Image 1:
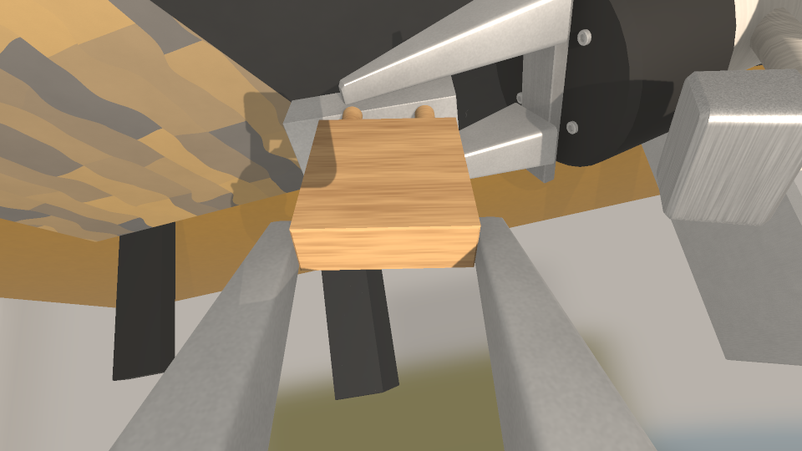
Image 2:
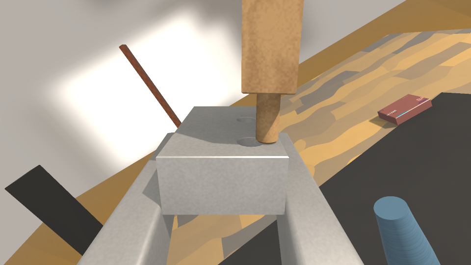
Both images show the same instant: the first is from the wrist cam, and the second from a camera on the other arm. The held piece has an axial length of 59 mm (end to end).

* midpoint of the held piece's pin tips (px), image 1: (388, 114)
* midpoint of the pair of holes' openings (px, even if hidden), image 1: (392, 131)
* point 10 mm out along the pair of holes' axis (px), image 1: (392, 147)
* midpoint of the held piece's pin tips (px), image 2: (267, 128)
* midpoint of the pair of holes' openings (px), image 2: (248, 129)
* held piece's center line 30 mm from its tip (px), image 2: (272, 26)
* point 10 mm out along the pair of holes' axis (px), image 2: (248, 97)
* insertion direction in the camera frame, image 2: [0.00, 0.95, 0.32]
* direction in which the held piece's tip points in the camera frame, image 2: [0.00, 0.95, 0.32]
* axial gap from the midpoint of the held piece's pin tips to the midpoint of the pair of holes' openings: 0.0001 m
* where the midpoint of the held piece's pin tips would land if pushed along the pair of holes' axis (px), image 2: (267, 128)
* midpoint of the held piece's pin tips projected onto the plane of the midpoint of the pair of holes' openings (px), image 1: (388, 113)

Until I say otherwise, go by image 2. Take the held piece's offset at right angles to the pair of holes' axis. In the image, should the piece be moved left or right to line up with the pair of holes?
Left

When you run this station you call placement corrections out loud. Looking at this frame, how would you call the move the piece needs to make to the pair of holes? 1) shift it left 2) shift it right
1

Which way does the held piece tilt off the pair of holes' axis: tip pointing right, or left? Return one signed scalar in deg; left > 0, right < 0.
0

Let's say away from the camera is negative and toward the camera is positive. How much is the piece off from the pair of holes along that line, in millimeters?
-0.7 mm

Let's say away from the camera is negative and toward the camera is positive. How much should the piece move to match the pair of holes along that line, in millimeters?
+0.7 mm

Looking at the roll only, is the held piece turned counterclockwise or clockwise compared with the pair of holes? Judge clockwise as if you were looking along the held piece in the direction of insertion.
clockwise
